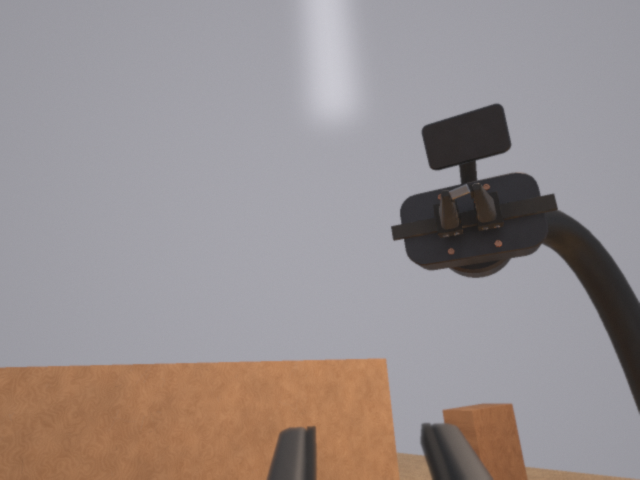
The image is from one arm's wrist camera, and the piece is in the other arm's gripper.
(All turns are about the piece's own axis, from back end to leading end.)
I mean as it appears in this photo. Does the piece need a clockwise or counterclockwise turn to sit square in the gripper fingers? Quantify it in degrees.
clockwise, 11°

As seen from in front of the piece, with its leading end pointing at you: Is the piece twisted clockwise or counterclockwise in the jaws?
counterclockwise
